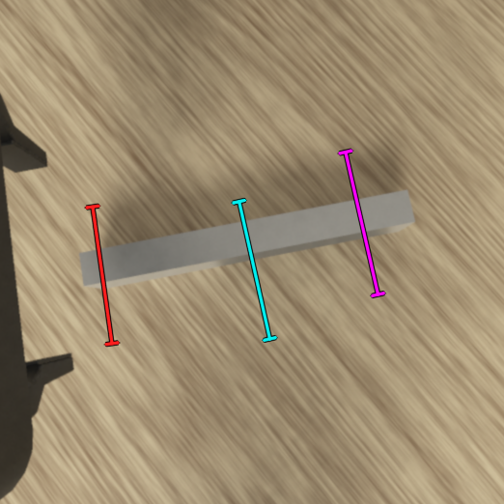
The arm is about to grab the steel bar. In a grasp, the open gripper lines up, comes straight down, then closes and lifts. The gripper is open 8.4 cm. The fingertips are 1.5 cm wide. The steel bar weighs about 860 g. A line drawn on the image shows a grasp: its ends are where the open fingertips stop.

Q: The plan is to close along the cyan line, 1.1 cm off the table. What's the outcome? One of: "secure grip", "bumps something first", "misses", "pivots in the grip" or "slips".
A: secure grip
